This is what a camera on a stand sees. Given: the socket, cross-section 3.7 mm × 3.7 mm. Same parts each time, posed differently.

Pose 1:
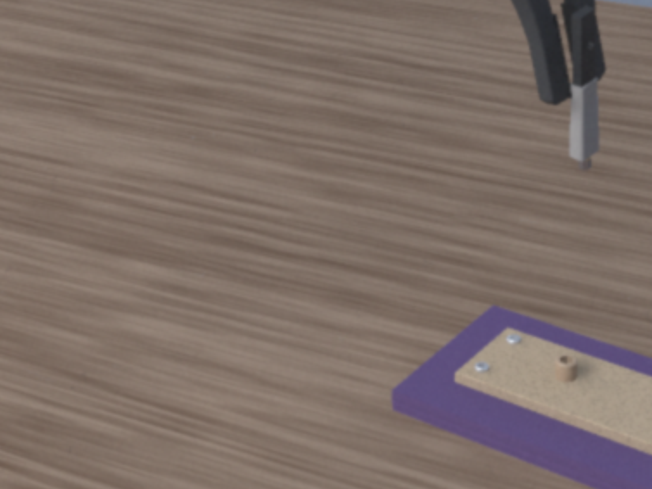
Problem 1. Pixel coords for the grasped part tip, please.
(584, 166)
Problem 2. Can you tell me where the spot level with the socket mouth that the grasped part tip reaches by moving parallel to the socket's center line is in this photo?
(579, 347)

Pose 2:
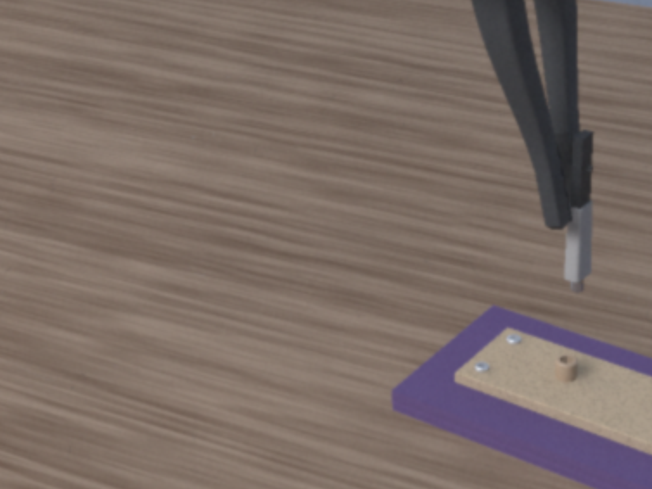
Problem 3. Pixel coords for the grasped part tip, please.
(577, 289)
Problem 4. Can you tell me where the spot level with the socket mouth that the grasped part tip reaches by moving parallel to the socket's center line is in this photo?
(575, 352)

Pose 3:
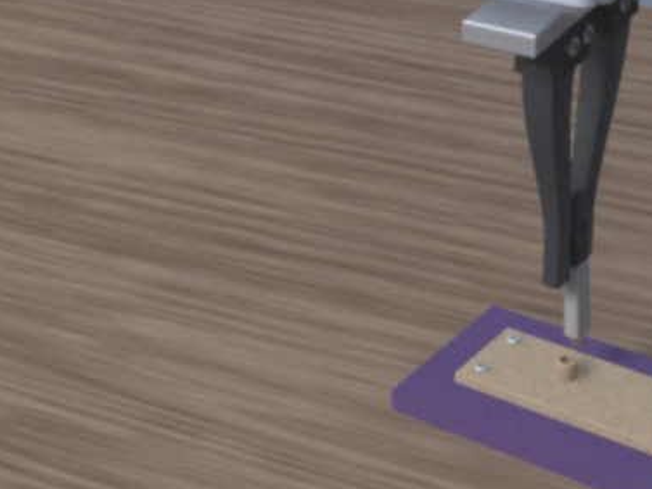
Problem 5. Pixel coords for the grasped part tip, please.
(577, 345)
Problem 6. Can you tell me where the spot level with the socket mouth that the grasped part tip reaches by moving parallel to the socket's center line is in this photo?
(577, 347)

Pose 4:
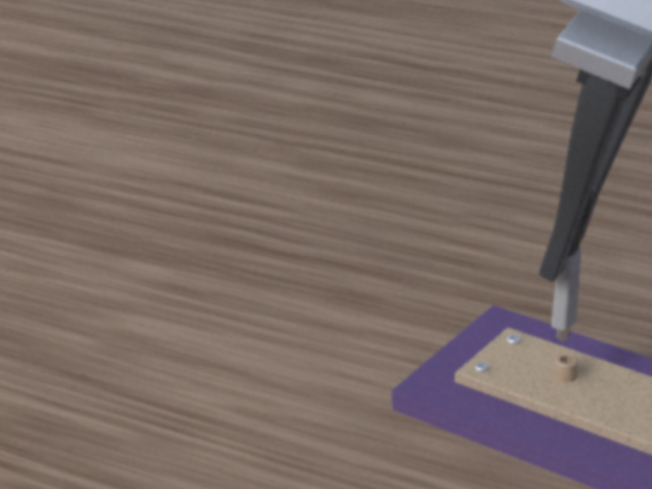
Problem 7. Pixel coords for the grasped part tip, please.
(562, 338)
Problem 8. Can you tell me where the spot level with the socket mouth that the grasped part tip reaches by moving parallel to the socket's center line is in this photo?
(562, 357)
